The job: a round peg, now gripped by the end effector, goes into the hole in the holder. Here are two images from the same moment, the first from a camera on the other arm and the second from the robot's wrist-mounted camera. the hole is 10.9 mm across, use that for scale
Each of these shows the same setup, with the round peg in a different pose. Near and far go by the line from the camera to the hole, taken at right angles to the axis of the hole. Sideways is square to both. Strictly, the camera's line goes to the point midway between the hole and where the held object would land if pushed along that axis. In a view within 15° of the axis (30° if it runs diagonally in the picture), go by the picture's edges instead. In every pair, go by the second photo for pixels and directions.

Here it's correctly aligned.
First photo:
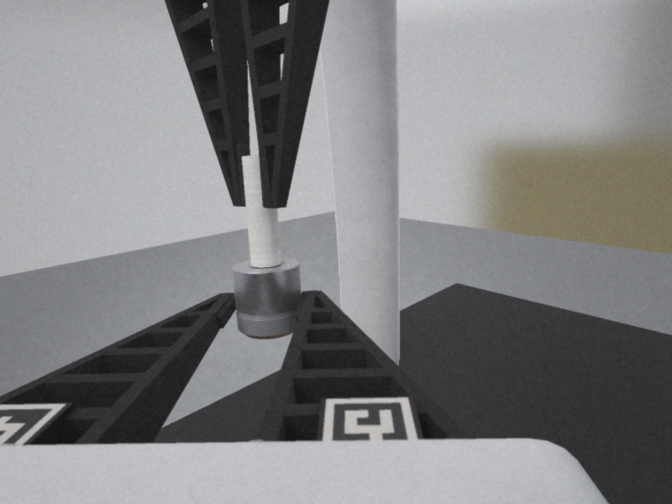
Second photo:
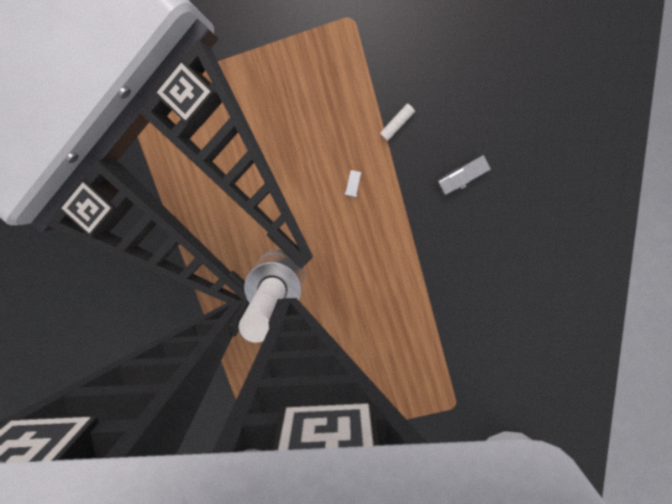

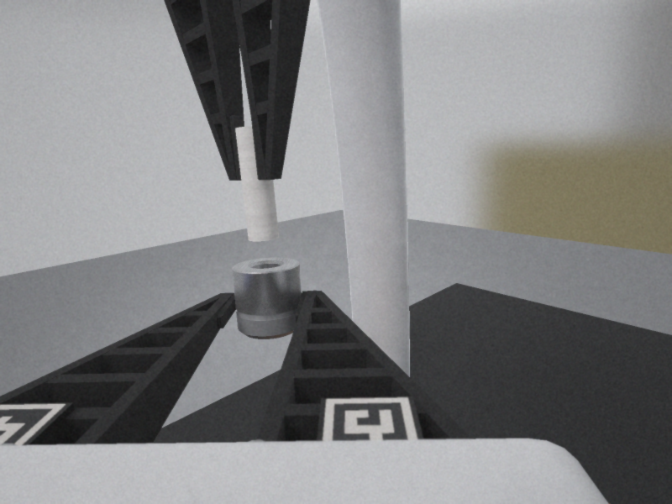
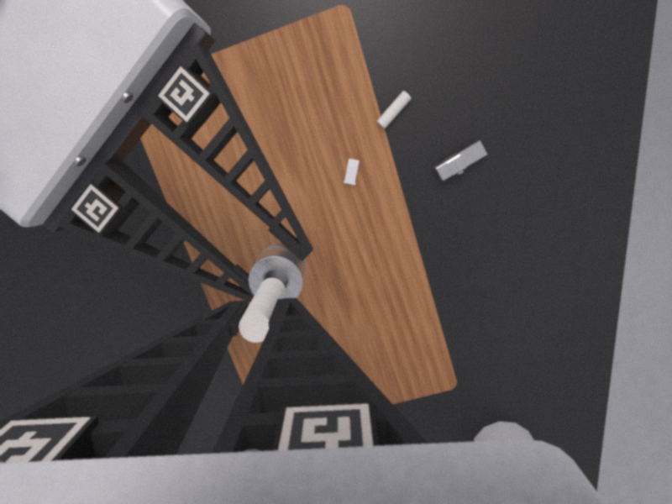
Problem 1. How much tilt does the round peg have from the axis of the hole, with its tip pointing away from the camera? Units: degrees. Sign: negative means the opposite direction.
2
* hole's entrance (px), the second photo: (275, 282)
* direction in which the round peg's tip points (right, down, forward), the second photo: [0.00, -0.24, 0.97]

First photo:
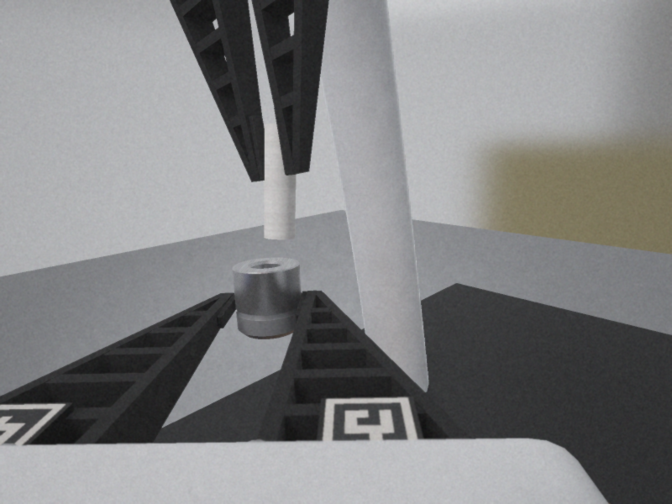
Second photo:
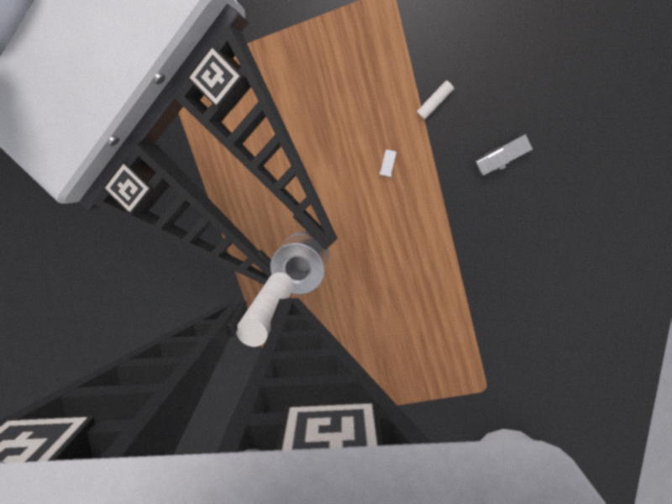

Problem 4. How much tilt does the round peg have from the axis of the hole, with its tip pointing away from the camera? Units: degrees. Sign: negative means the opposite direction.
-5
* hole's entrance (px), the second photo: (296, 269)
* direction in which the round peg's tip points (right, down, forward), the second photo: [0.14, -0.36, 0.92]
